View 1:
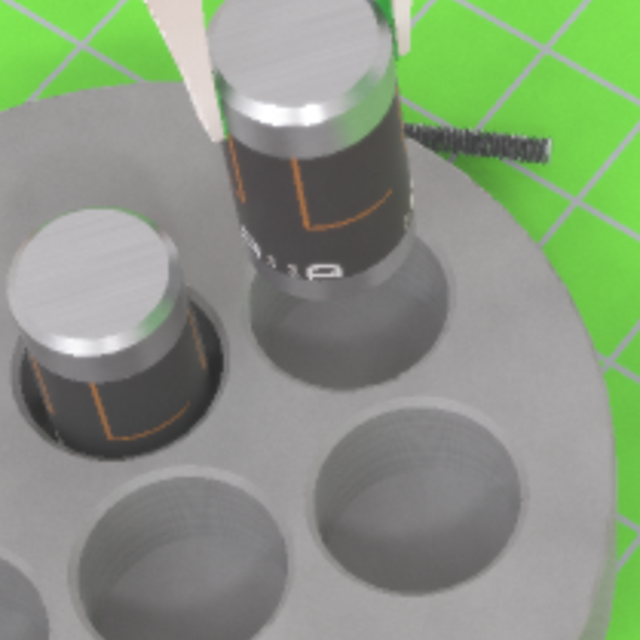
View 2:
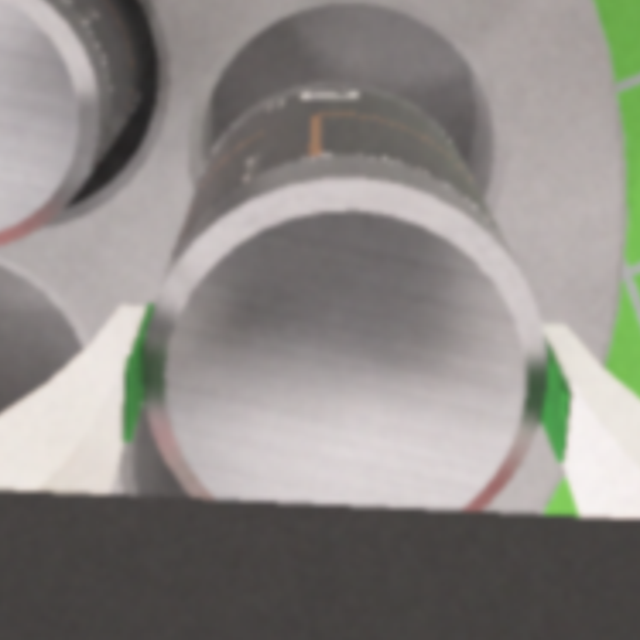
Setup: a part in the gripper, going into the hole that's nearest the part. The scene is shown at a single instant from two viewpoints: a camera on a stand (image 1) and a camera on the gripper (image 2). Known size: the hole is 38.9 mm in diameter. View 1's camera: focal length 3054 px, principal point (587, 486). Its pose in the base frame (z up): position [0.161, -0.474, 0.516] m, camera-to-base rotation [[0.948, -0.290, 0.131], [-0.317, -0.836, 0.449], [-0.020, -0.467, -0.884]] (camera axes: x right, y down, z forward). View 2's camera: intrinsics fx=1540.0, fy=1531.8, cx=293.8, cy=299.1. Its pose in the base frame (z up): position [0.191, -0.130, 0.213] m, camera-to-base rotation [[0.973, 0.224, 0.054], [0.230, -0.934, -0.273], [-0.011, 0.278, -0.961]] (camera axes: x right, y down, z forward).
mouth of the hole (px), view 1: (347, 297)
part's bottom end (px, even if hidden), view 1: (330, 232)
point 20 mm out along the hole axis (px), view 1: (338, 240)
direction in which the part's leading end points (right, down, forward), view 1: [0.02, 0.47, 0.88]
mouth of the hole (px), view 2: (347, 153)
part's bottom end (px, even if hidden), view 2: (334, 217)
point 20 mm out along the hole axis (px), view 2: (351, 184)
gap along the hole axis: 27.8 mm
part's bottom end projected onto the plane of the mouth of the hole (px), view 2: (331, 170)
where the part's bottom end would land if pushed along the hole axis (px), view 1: (344, 310)
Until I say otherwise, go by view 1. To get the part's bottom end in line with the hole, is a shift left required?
no
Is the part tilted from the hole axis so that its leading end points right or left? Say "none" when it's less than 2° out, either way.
none
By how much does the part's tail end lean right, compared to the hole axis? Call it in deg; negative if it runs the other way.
0
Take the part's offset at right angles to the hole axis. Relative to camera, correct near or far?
Far
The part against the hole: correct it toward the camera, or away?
away
